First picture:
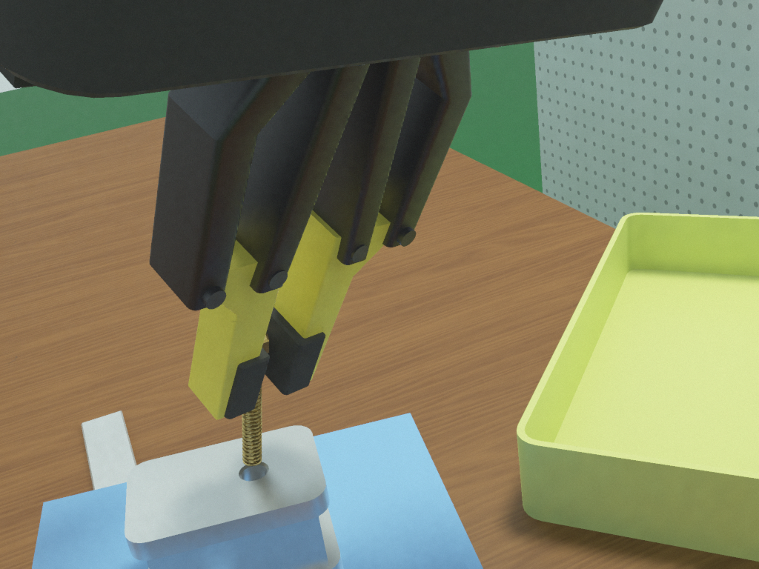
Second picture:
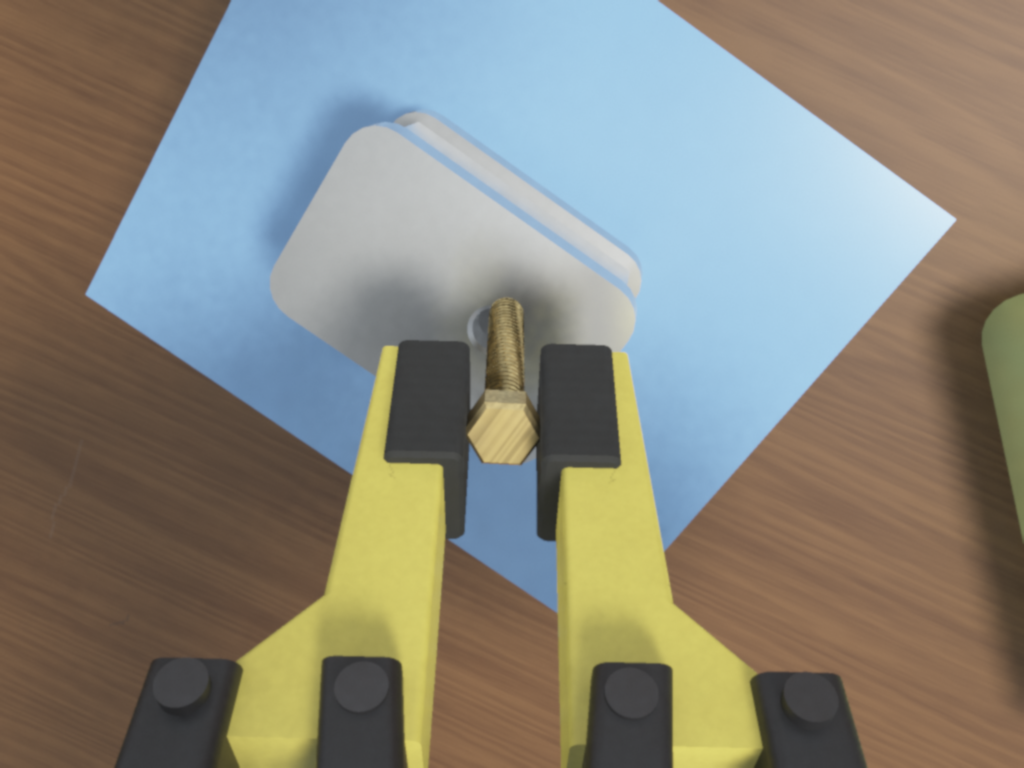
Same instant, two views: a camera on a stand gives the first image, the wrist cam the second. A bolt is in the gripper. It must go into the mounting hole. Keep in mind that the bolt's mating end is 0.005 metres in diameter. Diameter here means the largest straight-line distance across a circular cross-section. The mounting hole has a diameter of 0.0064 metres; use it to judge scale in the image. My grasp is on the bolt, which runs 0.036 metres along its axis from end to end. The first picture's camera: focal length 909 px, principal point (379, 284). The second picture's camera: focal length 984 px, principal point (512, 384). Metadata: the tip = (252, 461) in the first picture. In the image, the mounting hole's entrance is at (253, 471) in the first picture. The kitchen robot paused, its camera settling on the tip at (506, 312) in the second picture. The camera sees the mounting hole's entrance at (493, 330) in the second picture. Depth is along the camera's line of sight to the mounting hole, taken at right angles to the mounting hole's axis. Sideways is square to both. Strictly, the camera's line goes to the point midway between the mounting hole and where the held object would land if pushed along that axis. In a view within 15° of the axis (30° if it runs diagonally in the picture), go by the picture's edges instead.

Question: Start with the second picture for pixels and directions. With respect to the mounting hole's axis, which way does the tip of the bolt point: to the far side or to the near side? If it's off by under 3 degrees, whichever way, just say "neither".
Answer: neither

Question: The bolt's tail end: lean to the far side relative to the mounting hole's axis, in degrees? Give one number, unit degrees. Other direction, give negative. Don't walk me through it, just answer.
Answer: 1

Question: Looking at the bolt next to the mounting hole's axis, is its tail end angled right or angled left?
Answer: Right

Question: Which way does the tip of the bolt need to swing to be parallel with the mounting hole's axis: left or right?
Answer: Right

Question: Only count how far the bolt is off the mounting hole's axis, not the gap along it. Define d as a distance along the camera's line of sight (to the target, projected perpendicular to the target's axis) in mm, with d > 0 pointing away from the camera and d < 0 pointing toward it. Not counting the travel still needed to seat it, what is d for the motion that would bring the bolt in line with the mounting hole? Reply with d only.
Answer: 3.6
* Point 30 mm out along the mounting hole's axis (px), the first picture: (228, 369)
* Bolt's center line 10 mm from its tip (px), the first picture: (252, 427)
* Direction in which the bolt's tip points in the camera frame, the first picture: [-0.05, 0.91, 0.41]
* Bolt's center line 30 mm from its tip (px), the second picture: (503, 412)
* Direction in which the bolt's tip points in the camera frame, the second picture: [0.00, -0.45, 0.89]
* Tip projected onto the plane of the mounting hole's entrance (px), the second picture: (507, 311)
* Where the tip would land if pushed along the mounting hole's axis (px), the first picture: (252, 462)

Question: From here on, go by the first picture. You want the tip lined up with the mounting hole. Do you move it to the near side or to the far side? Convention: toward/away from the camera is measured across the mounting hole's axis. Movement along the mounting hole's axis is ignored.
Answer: Near side

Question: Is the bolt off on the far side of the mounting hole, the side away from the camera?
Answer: Yes
